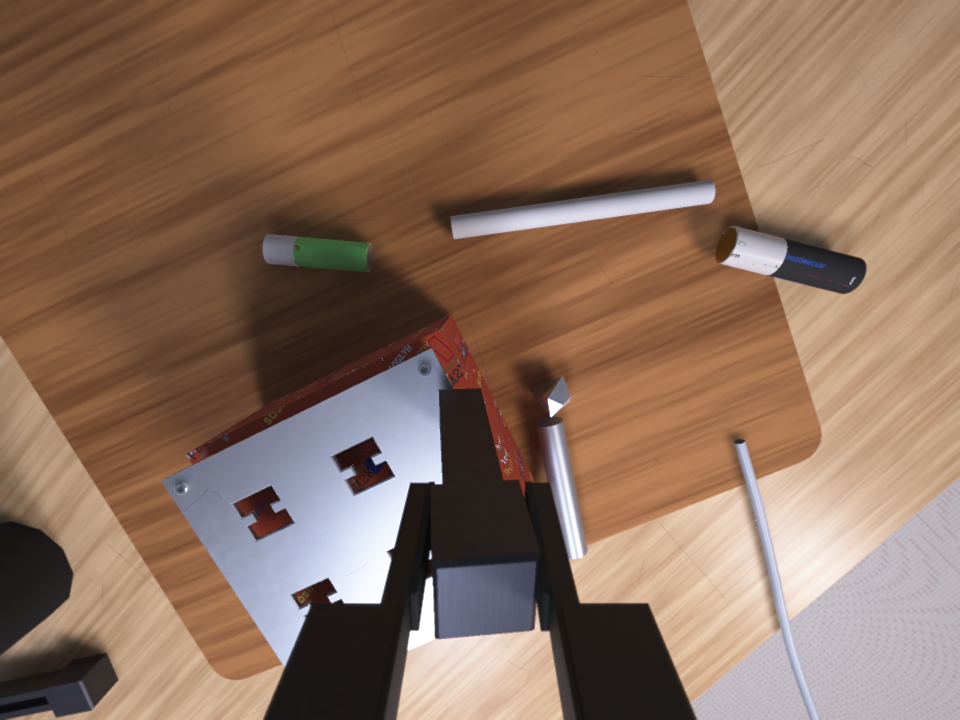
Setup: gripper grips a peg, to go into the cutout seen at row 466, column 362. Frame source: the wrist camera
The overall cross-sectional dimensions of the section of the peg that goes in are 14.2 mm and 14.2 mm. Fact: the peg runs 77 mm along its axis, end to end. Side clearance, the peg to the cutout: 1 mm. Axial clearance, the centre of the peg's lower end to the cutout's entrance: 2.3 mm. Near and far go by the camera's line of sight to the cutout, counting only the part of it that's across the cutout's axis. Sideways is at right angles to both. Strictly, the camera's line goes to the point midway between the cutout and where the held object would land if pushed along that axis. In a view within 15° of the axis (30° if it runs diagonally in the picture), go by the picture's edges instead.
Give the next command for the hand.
Tilt the peg's rear end 10 degrees left and 8 degrees toward the camera, pivoting on its tip. Twist it 26 degrees counterclockwise, as seen from its rear end. Shift the peg 23.1 mm left and 34.4 mm away from the camera. Then guide it straight in.
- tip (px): x=460, y=407
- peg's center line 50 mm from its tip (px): x=473, y=505
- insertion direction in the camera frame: [0.00, -0.18, 0.98]
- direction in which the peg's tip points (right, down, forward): [-0.10, -0.37, 0.92]
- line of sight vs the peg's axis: 28 degrees
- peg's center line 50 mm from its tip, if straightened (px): x=450, y=468
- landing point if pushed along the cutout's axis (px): x=460, y=405
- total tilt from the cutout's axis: 13 degrees
